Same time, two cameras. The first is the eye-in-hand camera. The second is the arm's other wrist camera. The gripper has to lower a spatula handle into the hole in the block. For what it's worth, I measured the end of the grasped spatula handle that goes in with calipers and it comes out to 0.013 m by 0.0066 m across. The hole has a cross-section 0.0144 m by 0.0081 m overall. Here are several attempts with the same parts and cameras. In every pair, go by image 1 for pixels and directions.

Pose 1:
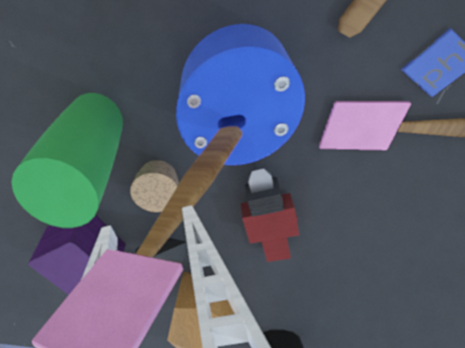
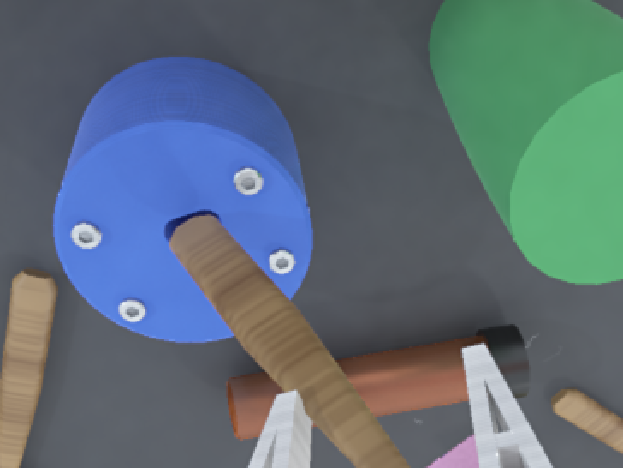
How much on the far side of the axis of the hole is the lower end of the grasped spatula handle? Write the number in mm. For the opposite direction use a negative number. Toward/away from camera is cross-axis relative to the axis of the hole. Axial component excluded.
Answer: 2.2
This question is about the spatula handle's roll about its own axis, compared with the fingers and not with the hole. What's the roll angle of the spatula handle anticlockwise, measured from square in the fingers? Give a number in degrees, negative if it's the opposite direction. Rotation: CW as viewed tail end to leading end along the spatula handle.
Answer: -2
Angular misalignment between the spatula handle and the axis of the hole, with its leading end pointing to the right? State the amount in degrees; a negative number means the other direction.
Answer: 21
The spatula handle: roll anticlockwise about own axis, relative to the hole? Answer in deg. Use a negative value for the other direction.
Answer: 3
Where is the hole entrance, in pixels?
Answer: (231, 123)
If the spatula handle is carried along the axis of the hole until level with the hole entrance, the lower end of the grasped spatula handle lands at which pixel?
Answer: (231, 126)
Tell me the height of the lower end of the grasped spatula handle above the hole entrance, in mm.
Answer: 3.5

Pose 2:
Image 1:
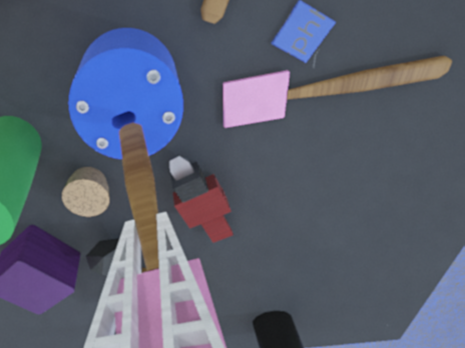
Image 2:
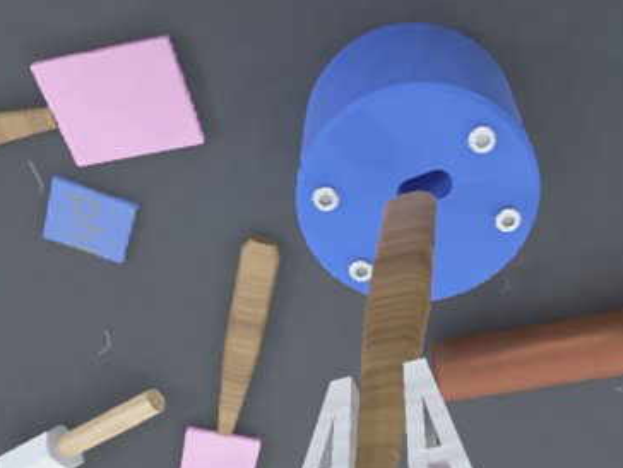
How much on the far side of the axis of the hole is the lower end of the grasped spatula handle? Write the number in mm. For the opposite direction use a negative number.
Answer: 0.4
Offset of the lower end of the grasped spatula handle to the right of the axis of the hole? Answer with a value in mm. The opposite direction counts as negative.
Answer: 3.6
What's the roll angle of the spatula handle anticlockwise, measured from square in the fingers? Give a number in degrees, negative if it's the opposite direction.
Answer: -2
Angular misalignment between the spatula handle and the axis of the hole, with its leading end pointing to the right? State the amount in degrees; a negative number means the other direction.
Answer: -7
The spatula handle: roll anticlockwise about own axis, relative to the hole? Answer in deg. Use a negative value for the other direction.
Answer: -6
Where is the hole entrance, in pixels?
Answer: (123, 120)
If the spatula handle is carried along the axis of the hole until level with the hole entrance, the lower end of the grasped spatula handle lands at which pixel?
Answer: (130, 121)
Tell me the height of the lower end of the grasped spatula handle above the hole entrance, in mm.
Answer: 6.8

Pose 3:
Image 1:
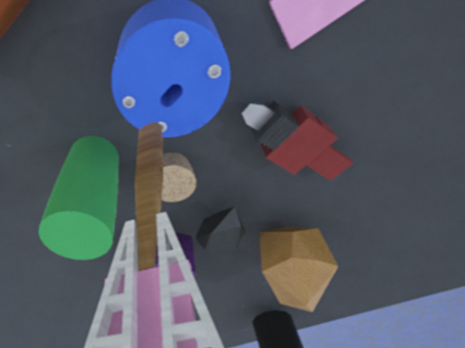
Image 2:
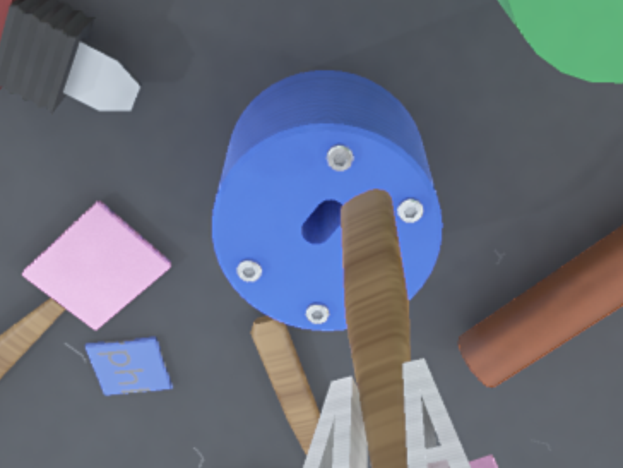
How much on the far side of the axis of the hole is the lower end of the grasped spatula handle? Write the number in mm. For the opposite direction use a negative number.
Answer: 11.1
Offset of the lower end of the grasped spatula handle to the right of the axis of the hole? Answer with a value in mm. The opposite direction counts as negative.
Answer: -11.3
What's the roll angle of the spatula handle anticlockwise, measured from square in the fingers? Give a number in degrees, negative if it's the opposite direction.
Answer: 6
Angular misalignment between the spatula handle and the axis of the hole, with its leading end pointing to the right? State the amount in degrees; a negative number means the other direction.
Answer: 0
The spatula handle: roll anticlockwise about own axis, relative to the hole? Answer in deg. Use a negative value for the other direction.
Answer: -27
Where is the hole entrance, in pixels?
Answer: (171, 95)
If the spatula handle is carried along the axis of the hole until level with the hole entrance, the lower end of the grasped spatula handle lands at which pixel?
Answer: (150, 115)
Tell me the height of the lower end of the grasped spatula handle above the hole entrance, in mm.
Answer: 11.6

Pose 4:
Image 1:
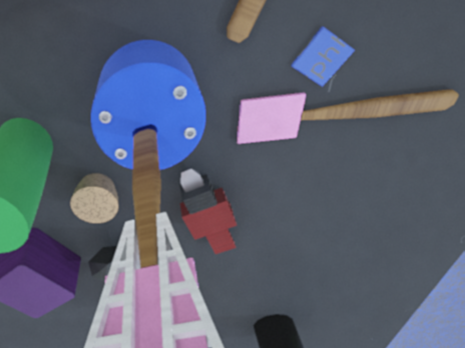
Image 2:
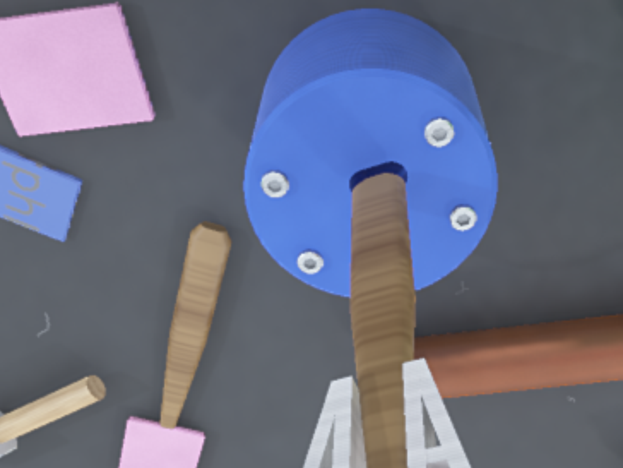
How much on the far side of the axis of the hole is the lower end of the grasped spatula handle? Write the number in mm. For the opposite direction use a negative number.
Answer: 0.0
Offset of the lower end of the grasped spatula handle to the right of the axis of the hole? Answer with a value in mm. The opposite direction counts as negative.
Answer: 0.0
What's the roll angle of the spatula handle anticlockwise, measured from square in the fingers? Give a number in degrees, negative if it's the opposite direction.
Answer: 0
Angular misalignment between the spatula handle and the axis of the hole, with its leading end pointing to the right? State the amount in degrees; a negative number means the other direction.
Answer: 0
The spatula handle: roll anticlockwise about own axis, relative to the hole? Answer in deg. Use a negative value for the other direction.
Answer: 0
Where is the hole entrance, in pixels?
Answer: (144, 132)
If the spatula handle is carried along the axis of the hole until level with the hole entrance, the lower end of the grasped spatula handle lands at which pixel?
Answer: (144, 132)
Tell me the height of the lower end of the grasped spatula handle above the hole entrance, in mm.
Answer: 1.1

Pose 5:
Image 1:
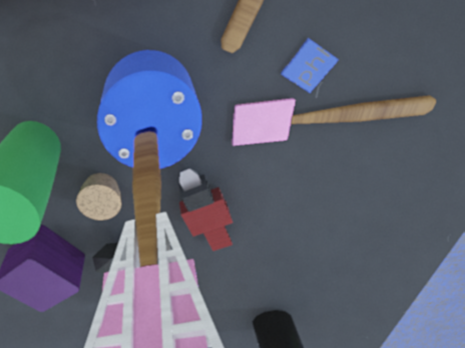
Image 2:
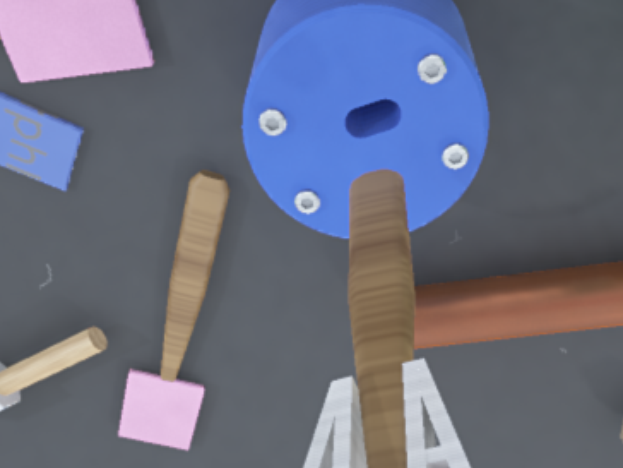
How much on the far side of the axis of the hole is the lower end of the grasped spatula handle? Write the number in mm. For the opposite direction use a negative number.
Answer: -7.1
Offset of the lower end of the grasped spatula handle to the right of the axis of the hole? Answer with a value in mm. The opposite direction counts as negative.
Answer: -0.3
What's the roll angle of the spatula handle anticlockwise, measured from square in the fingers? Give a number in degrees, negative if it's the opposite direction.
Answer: -5
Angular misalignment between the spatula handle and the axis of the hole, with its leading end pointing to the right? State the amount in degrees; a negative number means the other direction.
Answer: 0
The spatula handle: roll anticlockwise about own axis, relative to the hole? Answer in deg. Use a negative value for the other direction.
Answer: -5
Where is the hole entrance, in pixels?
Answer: (146, 134)
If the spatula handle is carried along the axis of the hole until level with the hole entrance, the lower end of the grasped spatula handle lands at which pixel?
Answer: (145, 122)
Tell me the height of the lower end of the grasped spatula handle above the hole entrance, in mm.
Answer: 16.3
